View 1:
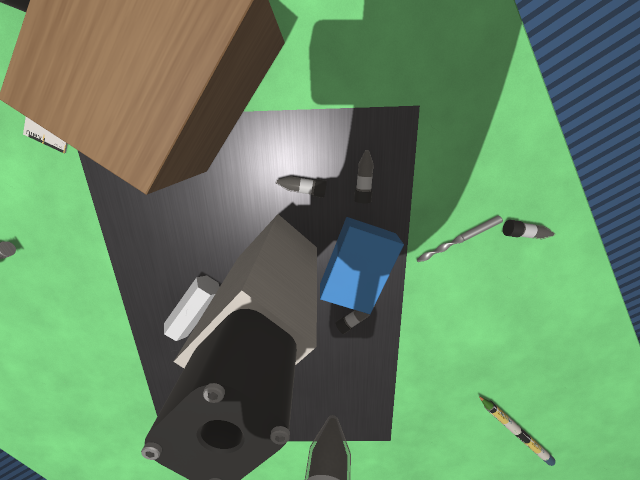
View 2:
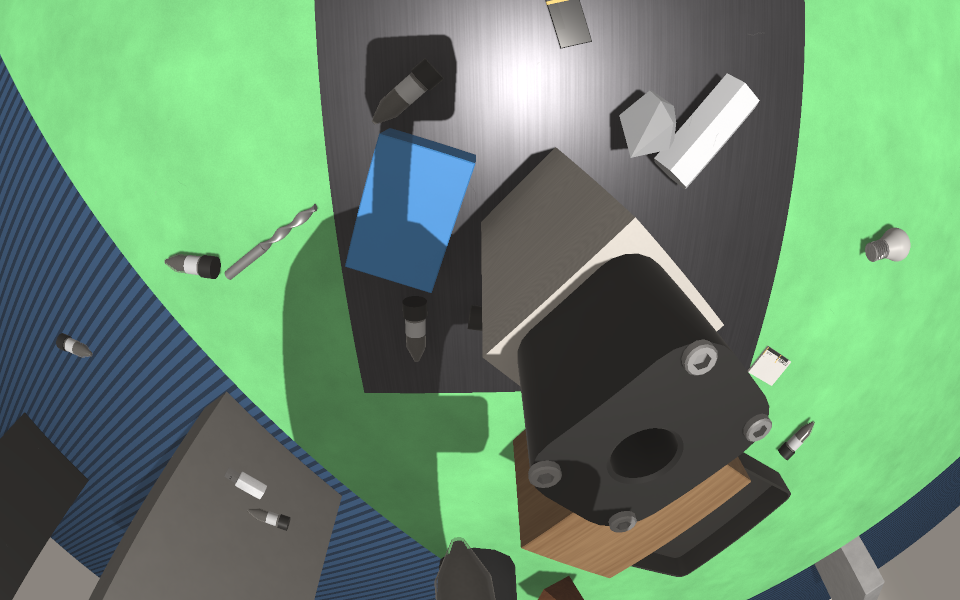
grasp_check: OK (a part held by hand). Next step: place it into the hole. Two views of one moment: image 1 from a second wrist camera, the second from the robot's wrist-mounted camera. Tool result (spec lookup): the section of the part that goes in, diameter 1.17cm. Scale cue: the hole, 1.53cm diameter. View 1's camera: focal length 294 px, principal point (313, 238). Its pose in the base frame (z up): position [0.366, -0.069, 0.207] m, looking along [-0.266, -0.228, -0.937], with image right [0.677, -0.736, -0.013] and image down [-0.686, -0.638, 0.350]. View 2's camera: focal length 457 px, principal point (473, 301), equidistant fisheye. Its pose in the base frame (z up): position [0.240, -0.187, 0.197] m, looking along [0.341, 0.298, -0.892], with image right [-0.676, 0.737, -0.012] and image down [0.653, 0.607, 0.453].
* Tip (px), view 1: (333, 418)
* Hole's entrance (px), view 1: (220, 437)
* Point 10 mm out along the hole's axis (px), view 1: (211, 467)
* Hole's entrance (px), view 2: (645, 457)
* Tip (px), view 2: (457, 540)
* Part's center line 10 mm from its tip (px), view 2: (462, 578)
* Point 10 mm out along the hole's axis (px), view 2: (658, 493)
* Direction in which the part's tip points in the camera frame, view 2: [-0.12, -0.45, 0.89]
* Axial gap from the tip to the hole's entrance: 0.67 cm
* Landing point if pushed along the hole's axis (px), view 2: (458, 516)
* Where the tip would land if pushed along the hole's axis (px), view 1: (332, 400)
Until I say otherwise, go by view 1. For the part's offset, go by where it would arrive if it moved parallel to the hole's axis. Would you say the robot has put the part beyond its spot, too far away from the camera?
No
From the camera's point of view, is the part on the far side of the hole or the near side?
The near side
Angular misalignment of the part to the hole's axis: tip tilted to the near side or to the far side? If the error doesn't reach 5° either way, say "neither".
neither
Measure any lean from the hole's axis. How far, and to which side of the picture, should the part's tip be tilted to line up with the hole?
8° to the left
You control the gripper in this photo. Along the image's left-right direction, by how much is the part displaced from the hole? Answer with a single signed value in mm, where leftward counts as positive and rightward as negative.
-36.3 mm
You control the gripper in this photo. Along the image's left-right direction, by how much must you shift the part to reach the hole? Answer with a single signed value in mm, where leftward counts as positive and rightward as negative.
+36.3 mm
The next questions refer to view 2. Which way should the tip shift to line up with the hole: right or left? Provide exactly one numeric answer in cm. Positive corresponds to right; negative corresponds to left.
4.24
